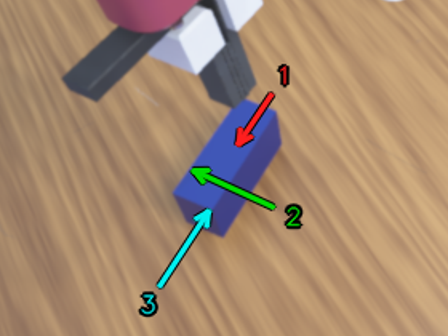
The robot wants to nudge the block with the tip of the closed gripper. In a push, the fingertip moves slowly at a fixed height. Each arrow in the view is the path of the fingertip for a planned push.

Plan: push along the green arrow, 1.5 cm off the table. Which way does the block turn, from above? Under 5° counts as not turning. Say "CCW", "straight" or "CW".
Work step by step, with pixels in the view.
The push goes from [272, 206] to [194, 170].
In the view, it goes mostly left.
The center of mass is at [231, 166].
The push's line passes below the center of mass.
Pushing left, below the center of mass, turns it clockwise.
Answer: CW
